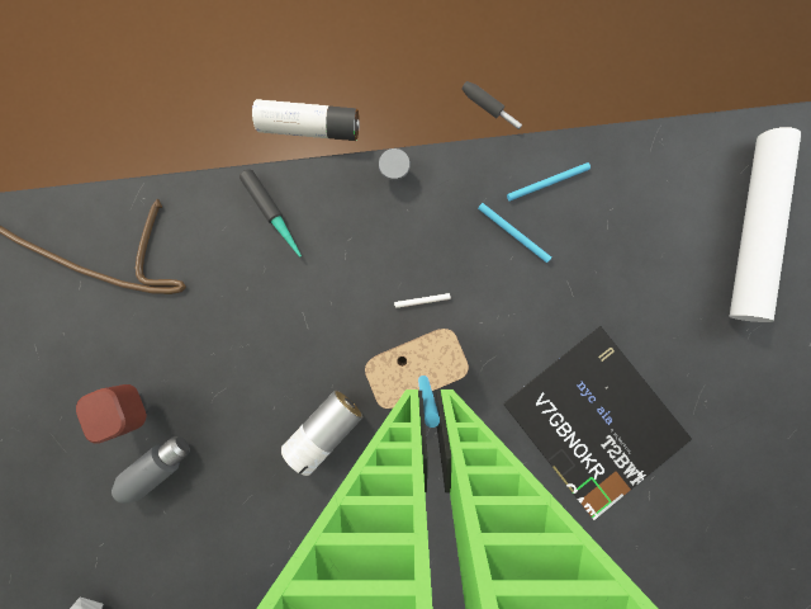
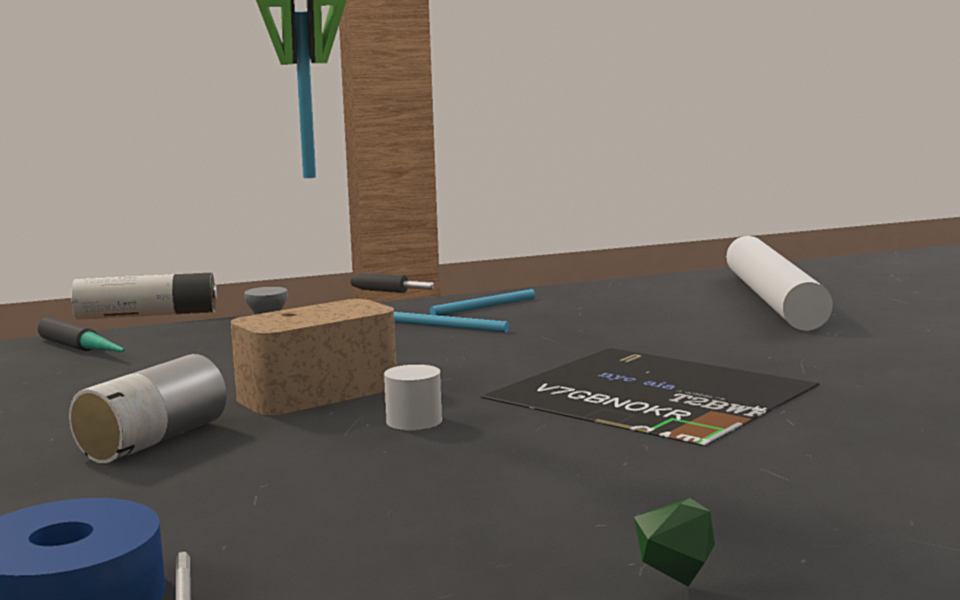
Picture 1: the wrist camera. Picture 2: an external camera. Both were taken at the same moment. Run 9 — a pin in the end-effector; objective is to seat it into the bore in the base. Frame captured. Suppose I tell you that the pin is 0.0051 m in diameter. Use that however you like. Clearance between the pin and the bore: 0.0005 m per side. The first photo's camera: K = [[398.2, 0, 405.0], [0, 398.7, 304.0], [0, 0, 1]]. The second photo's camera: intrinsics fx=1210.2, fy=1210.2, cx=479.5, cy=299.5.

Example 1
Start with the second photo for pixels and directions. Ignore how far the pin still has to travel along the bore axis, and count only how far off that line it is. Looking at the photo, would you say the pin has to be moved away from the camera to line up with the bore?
Yes
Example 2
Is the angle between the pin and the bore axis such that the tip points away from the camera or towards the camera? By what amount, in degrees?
away, 5°
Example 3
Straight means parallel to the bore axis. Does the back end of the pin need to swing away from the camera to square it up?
Yes
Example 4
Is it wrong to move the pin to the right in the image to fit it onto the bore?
Yes
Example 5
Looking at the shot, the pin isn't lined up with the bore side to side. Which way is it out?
Right
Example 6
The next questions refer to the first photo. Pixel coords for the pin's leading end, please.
x=423, y=380
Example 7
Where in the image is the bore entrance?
x=402, y=361
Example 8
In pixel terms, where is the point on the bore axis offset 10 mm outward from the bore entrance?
x=402, y=362
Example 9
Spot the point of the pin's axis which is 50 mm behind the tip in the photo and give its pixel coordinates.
x=429, y=409
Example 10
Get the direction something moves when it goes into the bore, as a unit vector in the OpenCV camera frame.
[0.00, 0.07, 1.00]
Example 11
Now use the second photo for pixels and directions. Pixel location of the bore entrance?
x=289, y=314
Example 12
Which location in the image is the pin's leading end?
x=309, y=177
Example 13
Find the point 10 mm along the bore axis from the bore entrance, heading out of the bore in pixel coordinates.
x=288, y=289
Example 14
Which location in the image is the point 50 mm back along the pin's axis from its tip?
x=302, y=44
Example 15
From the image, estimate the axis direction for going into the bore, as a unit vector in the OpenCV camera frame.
[0.03, 0.98, 0.21]
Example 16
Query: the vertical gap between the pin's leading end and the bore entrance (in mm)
54.2 mm
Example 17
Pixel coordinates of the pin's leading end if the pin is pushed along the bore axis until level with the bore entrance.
x=317, y=315
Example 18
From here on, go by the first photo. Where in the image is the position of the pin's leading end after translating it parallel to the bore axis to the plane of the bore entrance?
x=419, y=370
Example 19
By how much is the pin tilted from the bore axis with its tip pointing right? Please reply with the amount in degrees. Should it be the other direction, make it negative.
0
